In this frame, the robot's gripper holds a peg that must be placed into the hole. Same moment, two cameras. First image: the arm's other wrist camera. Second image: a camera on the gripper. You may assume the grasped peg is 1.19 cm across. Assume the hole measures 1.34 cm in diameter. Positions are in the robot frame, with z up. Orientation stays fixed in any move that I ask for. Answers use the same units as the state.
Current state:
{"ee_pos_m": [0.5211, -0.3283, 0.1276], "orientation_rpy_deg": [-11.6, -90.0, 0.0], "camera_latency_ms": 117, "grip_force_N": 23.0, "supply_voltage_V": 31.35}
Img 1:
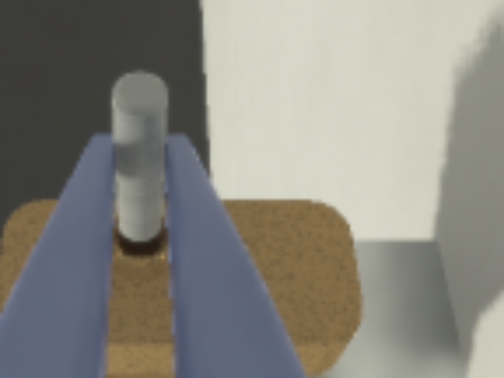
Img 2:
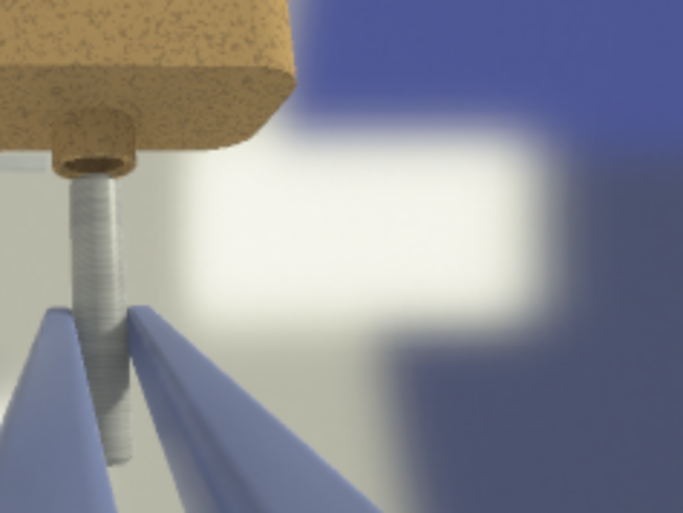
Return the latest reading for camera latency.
117 ms

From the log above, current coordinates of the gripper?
[0.5211, -0.3283, 0.1276]

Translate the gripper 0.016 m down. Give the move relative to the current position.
[0.0000, 0.0000, -0.0160]
